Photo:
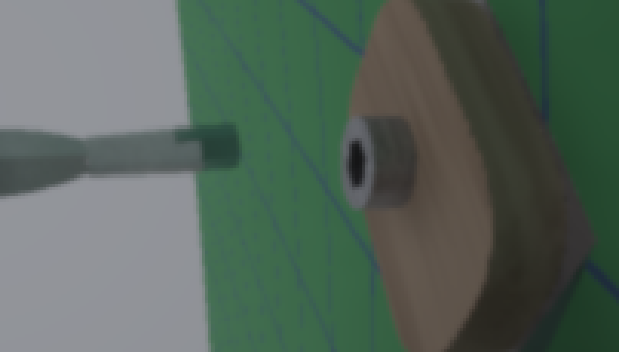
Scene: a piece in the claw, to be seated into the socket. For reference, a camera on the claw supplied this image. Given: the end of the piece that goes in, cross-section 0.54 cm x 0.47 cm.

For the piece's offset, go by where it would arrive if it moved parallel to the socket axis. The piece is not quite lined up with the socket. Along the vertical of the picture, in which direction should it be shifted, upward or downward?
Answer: Downward
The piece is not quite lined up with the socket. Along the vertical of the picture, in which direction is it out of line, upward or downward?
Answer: Upward
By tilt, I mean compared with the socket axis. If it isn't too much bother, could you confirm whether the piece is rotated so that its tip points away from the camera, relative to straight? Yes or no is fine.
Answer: No
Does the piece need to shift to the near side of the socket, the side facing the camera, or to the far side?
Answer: far
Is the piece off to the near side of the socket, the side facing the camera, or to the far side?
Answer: near
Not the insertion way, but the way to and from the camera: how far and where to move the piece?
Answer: 2 mm farther from the camera
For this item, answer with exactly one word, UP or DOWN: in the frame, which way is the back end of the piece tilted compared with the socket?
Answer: DOWN
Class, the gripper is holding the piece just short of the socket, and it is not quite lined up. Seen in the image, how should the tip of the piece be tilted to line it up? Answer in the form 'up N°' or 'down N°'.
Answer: down 3.5°
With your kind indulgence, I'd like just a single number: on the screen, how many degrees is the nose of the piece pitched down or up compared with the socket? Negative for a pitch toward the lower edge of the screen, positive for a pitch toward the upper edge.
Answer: +3.5°
